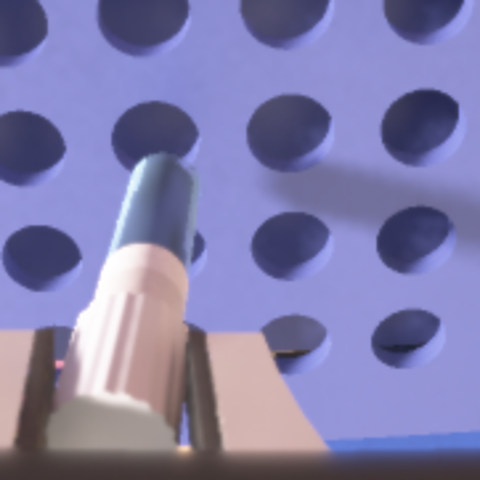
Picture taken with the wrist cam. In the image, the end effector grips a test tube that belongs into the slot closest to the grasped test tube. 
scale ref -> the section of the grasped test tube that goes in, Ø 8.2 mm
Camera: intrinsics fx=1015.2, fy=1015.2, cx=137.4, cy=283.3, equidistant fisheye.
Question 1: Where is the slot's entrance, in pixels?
(155, 141)

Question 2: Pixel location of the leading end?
(166, 182)

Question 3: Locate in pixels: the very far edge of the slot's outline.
(153, 179)

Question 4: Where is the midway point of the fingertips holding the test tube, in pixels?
(120, 361)

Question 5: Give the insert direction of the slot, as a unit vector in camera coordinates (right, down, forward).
[0.05, -0.58, 0.81]

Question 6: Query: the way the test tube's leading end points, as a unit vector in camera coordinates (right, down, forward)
[0.11, -0.47, 0.87]

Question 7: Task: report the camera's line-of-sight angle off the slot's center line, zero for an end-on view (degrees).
28°

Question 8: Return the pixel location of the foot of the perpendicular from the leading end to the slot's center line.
(153, 170)

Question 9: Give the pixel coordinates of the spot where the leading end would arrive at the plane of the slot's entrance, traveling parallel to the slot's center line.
(167, 152)

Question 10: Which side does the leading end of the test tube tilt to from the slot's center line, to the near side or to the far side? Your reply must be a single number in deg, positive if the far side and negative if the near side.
7

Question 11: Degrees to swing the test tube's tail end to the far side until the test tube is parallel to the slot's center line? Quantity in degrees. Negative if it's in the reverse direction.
7

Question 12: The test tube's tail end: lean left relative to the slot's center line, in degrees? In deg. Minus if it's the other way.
4

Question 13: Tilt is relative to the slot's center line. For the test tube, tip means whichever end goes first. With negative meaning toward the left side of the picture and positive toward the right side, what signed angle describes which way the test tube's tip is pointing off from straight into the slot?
+4°

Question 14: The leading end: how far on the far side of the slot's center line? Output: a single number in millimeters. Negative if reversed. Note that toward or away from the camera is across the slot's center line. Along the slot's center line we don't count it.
1.4

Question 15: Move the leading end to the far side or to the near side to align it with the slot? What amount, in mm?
Near side, 1.4 mm
